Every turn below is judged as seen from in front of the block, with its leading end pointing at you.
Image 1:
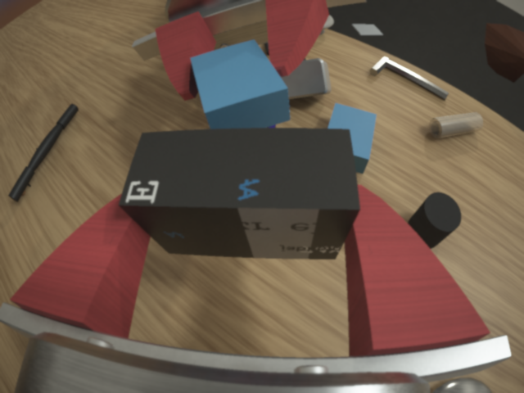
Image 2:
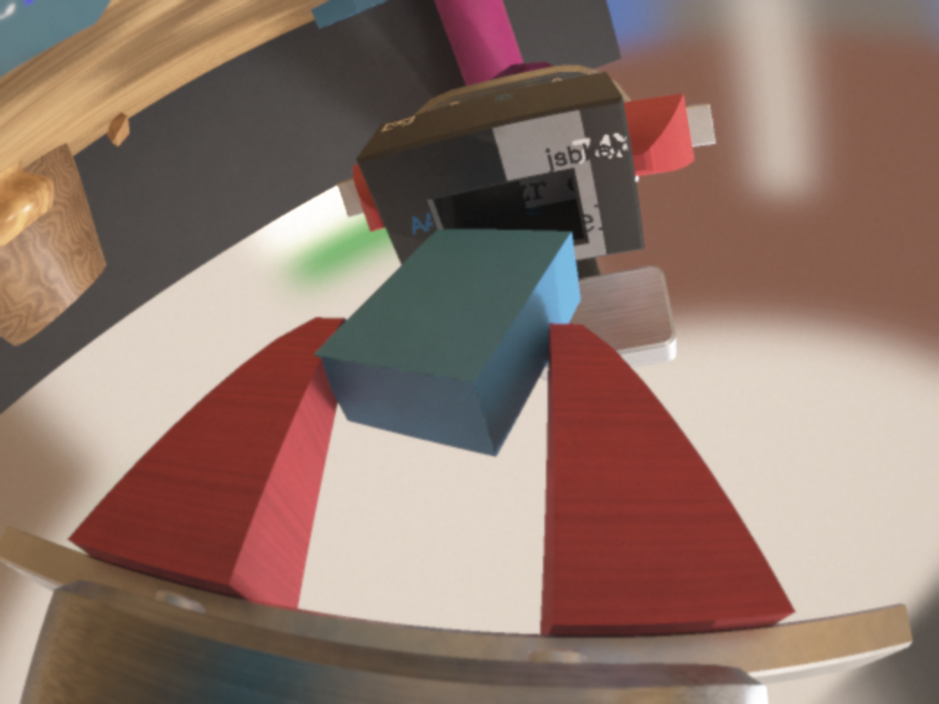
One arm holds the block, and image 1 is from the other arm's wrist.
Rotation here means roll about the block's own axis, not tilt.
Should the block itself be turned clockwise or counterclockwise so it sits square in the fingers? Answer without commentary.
counterclockwise

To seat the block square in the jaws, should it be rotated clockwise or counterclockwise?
counterclockwise
